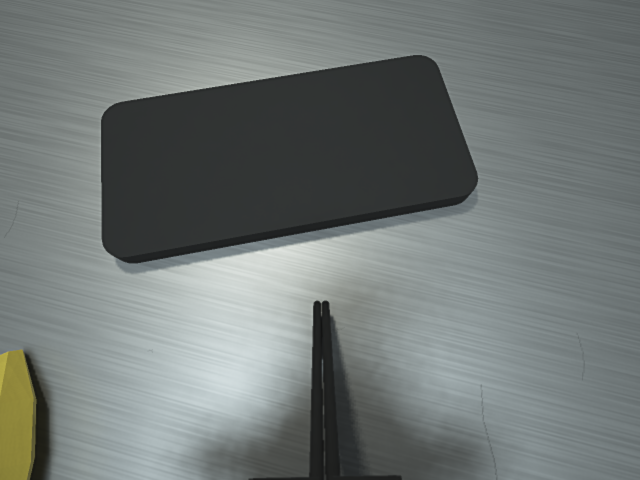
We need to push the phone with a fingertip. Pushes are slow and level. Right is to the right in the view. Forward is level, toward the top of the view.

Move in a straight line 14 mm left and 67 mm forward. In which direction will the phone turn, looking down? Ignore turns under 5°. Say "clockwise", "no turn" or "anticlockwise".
no turn
